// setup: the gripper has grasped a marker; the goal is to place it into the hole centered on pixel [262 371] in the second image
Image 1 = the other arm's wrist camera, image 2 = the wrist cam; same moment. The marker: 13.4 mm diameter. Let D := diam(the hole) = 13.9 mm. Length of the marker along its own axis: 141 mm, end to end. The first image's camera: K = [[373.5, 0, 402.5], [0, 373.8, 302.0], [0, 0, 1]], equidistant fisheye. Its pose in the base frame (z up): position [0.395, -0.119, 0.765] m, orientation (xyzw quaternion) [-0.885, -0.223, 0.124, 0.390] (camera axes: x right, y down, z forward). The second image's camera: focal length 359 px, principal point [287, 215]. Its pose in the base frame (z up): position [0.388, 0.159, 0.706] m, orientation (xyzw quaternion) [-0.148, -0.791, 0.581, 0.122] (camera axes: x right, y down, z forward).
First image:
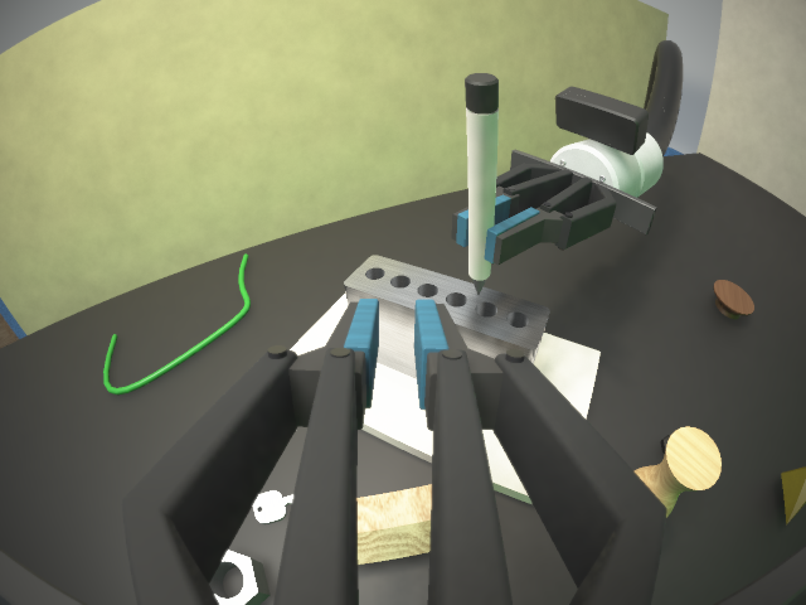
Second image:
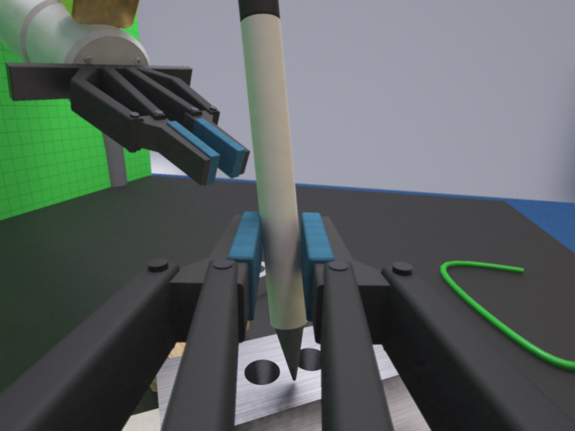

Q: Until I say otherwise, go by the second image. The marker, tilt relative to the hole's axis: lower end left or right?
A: Right
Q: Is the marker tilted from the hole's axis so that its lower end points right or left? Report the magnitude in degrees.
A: 6.3° right
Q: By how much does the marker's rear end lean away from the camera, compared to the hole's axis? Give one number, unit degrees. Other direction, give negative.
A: 11.5
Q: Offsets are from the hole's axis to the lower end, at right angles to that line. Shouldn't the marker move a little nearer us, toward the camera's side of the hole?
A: No
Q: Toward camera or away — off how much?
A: 5.6 mm toward the camera.
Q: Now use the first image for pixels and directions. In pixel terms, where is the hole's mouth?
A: [486, 309]
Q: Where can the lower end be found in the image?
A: [478, 294]
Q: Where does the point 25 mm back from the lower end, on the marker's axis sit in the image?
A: [479, 269]
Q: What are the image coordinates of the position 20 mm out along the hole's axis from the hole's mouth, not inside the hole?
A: [490, 284]
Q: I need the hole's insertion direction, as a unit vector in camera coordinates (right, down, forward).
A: [0.05, 0.75, 0.67]
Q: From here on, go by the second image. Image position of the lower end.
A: [294, 379]
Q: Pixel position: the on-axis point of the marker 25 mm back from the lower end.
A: [288, 314]
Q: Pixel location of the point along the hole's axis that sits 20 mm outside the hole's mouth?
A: [262, 327]
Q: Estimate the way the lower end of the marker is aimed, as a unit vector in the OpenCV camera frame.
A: [0.09, 0.99, 0.10]
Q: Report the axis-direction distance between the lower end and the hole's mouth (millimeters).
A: 1.3
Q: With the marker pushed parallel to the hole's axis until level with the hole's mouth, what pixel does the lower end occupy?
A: [294, 382]
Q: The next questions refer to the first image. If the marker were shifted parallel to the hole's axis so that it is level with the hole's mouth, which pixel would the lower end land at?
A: [478, 295]
